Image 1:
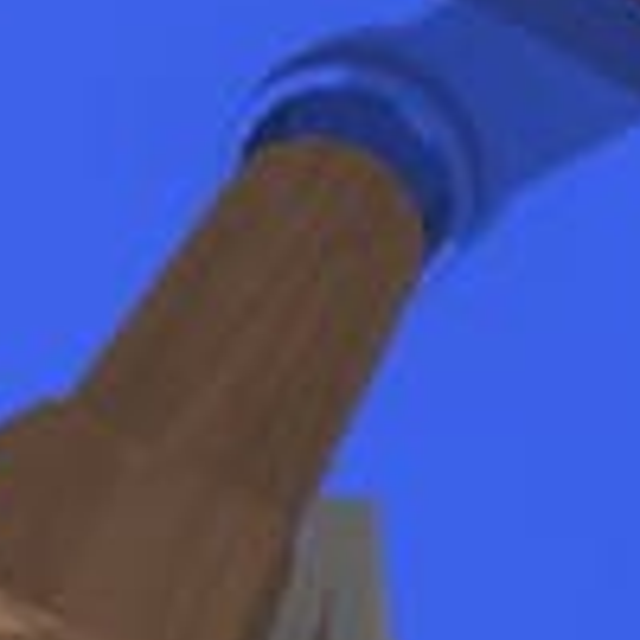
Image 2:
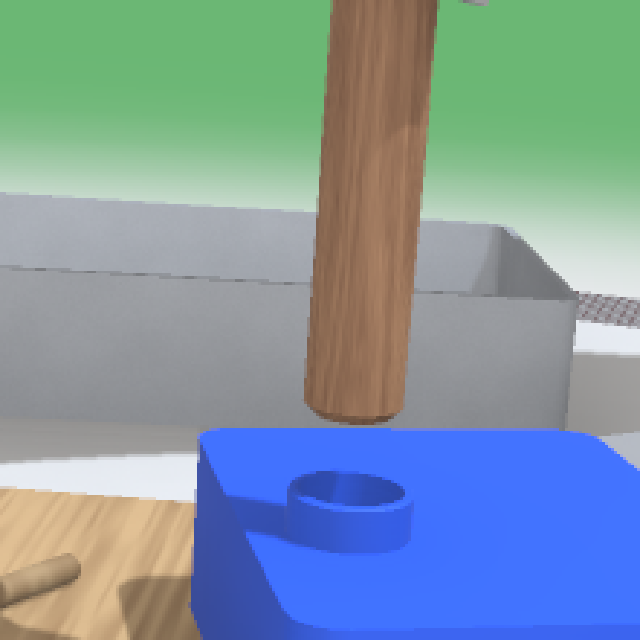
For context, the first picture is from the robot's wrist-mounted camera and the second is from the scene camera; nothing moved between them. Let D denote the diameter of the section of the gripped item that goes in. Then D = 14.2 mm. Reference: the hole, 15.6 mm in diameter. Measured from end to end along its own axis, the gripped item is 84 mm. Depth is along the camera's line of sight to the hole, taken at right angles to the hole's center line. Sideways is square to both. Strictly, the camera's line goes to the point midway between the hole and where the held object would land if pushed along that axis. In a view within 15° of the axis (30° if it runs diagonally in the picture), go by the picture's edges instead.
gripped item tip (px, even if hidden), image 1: (324, 233)
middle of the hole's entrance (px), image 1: (344, 192)
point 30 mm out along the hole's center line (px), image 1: (265, 329)
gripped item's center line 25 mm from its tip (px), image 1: (250, 356)
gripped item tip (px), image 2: (352, 413)
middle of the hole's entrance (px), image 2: (351, 488)
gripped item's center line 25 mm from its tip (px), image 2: (366, 238)
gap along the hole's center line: 11.1 mm
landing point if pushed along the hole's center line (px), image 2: (347, 488)
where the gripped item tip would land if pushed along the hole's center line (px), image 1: (350, 187)
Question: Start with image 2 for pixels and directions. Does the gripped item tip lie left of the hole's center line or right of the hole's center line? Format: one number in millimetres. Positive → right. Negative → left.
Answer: -0.6
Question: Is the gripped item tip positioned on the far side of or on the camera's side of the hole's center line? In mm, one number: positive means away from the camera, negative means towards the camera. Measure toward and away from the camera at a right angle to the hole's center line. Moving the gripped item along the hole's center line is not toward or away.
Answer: +0.1
